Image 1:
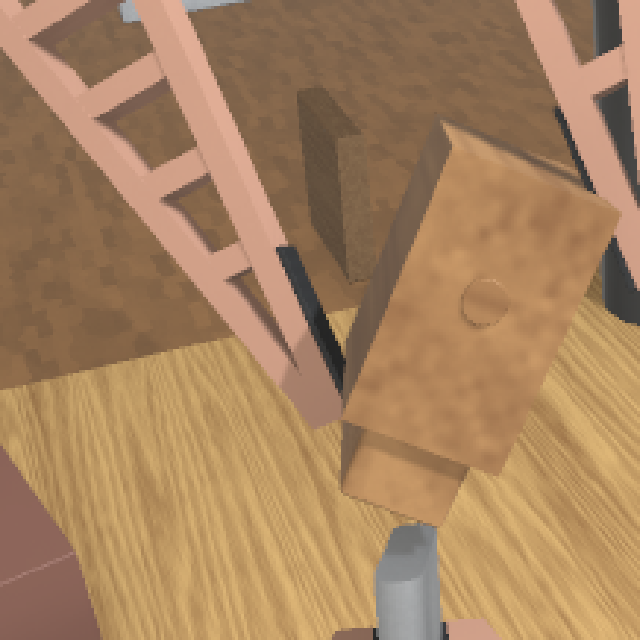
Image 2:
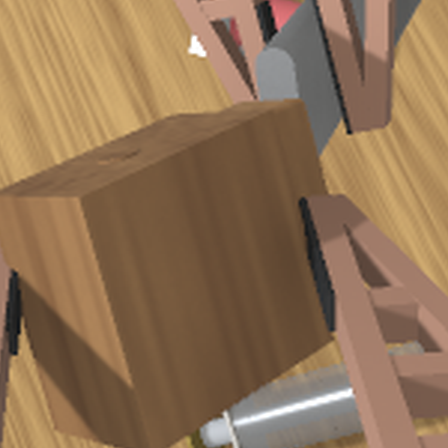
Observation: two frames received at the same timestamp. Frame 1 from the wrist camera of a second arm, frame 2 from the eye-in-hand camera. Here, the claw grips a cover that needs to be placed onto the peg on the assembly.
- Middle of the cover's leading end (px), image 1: [388, 466]
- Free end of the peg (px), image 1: [406, 551]
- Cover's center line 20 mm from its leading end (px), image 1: [450, 321]
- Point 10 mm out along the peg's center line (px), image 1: [401, 470]
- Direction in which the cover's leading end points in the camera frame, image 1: [-0.36, 0.86, 0.36]
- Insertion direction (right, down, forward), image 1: [0.07, 0.96, 0.27]
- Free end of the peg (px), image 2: [281, 118]
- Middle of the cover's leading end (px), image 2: [295, 199]
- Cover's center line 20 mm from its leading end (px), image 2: [190, 255]
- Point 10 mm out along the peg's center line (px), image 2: [262, 146]
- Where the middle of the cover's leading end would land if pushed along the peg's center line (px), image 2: [310, 174]
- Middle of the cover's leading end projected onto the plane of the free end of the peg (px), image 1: [392, 528]

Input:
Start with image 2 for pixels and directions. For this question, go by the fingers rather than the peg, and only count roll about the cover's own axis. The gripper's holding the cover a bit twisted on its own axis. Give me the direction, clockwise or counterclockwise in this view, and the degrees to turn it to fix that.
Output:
Clockwise, 15.8°

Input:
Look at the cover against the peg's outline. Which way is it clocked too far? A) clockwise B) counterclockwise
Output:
B

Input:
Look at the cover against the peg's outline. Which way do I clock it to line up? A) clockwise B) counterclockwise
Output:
A

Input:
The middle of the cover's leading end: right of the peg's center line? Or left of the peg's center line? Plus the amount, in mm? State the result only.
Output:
4.5 mm right

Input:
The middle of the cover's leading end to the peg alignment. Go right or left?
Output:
Left

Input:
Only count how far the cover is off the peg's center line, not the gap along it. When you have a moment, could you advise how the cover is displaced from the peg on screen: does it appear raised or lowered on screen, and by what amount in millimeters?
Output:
Lowered, 7.7 mm

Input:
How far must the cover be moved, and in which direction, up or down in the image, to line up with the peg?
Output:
7.7 mm up

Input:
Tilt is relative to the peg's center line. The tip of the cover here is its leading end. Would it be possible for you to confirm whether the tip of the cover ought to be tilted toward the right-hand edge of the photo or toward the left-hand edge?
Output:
It ought to be tilted toward the left-hand edge.

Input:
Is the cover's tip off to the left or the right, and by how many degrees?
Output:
The right, 25.9°
